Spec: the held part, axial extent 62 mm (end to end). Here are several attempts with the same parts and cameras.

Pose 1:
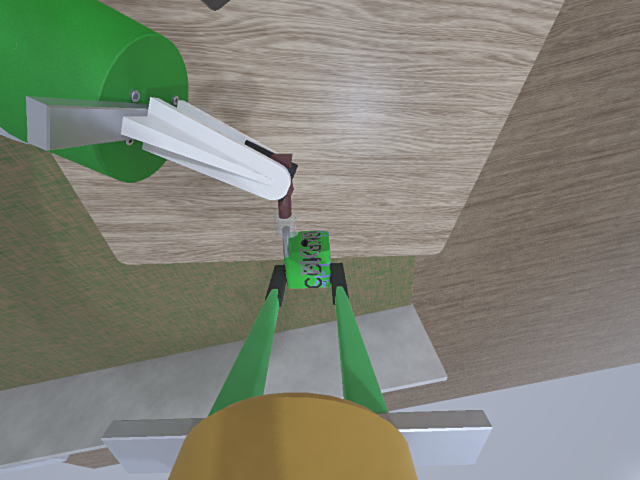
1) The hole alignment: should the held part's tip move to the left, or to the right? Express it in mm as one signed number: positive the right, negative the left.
12

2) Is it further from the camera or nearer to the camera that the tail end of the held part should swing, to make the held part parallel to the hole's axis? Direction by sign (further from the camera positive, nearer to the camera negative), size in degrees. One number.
-1

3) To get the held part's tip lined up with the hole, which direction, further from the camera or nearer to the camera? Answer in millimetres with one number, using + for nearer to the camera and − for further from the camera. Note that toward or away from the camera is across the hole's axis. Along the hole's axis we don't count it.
-17

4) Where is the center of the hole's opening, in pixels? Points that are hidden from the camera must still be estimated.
(304, 242)

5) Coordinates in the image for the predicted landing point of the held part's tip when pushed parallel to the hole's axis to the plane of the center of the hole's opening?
(287, 255)

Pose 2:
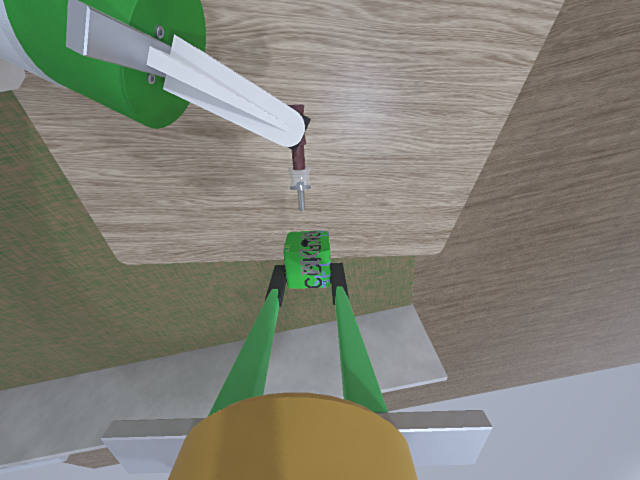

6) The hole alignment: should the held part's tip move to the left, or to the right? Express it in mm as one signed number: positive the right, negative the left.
0

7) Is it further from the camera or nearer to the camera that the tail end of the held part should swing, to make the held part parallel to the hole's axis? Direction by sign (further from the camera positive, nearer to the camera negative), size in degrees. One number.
0

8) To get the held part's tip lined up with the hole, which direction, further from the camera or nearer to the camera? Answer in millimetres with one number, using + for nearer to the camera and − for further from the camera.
0

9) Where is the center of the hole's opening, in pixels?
(304, 242)

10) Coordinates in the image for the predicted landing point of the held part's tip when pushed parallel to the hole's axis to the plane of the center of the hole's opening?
(304, 242)
